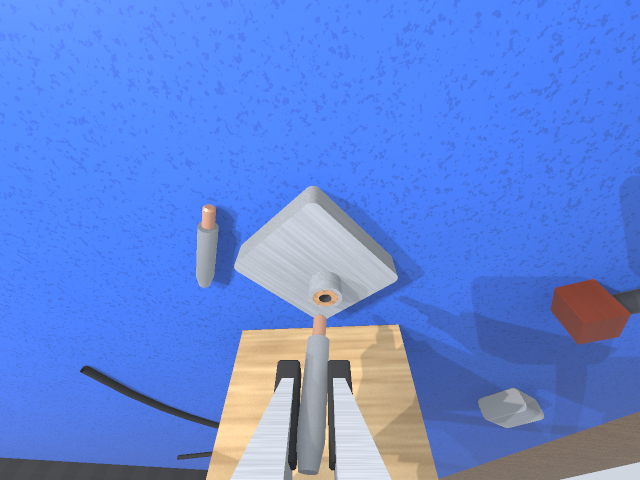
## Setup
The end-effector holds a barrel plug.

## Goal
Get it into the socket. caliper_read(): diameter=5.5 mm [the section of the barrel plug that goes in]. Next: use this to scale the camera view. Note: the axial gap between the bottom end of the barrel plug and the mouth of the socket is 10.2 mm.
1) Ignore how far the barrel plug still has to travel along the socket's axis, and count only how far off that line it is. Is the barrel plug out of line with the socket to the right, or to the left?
left
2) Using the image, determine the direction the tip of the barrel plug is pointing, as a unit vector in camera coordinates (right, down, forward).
[0.07, -0.62, 0.78]
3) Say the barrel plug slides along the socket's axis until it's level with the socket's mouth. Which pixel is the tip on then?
(320, 298)
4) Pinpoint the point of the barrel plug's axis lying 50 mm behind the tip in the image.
(308, 466)
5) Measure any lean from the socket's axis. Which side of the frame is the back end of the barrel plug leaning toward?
Left
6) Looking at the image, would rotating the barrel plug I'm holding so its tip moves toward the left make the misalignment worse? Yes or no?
No
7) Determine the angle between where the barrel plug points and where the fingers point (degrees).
4°
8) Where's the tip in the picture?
(320, 317)
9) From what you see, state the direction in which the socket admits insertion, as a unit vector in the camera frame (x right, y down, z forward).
[0.00, -0.64, 0.77]
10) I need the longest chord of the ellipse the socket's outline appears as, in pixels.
13 px
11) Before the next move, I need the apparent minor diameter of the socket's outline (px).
8 px
